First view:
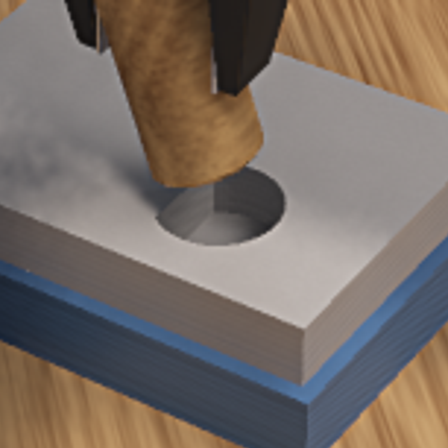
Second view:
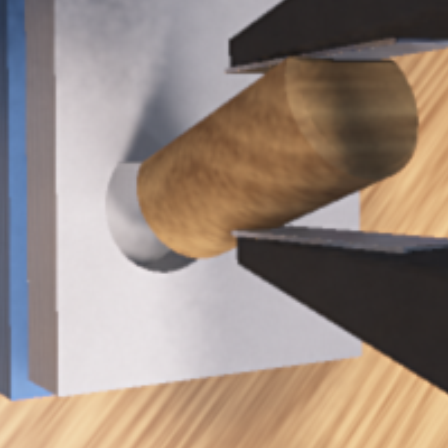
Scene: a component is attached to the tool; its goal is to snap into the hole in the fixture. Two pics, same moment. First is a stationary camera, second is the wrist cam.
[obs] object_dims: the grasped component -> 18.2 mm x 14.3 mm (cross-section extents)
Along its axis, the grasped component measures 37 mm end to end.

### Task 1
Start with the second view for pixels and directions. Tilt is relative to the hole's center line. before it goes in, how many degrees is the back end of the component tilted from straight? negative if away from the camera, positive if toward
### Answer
+2°

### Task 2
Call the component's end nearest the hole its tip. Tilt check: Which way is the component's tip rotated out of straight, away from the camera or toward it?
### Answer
The tip is rotated 2° away from the camera.

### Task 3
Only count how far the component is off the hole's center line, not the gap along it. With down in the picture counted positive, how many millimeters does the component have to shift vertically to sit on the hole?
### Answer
1 mm

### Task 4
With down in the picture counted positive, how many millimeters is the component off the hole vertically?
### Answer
-1 mm

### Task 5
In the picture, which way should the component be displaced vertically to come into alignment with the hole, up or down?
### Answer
Down

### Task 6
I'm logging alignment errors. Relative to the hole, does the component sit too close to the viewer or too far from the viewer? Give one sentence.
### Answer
It sits too close to the viewer.

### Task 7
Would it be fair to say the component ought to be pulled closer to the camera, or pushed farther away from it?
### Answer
pushed

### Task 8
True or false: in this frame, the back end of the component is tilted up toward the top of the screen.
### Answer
True

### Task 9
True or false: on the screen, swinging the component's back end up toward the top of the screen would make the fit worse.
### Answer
True
